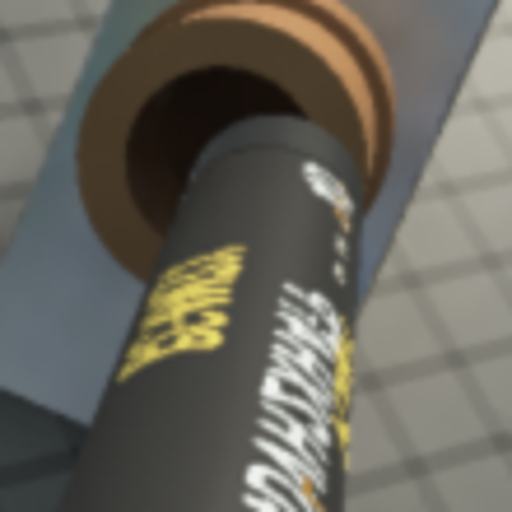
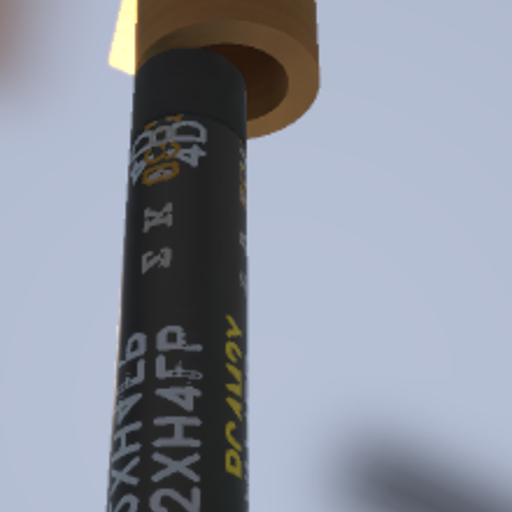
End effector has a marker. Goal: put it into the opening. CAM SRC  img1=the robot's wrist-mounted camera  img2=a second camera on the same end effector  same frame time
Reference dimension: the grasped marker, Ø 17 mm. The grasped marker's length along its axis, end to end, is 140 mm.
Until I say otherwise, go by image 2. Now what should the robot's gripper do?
Swing the marker's tail end 7° further from the camera, pivoting on its leading end. Shift the marker 0.57 cm to the right and 0.29 cm further from the camera. Then guide it straight in.
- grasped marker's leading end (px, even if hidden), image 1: [276, 198]
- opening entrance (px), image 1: [221, 162]
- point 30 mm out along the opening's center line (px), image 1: [185, 207]
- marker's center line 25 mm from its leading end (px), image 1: [258, 276]
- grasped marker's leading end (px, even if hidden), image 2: [190, 86]
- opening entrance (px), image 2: [227, 85]
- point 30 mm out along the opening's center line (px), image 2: [230, 256]
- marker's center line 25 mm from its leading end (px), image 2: [186, 218]
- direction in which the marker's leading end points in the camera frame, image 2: [-0.01, -0.89, 0.46]
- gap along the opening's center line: 0.25 cm
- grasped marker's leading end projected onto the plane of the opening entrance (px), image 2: [190, 73]
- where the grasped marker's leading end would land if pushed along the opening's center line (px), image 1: [278, 194]
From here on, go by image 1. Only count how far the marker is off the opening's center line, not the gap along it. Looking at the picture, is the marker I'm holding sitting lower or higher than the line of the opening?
lower
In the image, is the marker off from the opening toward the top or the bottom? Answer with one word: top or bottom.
bottom
